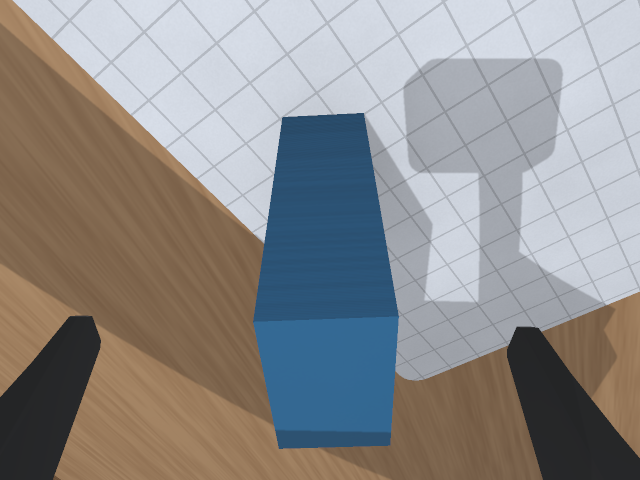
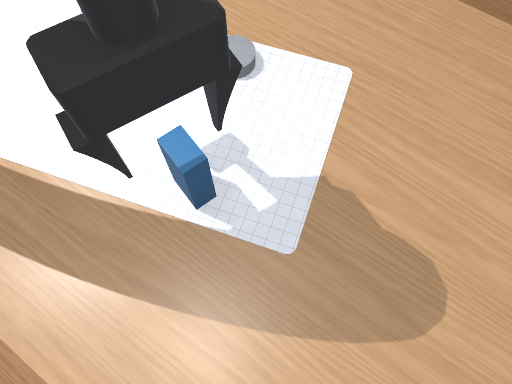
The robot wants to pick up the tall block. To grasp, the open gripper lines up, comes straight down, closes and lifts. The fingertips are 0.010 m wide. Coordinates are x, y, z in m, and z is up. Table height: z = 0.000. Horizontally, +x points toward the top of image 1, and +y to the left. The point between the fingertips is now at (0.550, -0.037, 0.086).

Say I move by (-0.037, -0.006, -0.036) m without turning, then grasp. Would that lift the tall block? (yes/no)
yes

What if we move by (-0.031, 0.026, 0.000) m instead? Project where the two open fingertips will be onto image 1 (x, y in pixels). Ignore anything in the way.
(32, 406) and (389, 413)

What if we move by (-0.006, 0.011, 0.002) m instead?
(52, 352) and (461, 361)

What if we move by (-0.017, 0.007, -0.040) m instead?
(133, 269) and (437, 277)

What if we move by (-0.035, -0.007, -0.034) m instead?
(186, 320) and (476, 327)
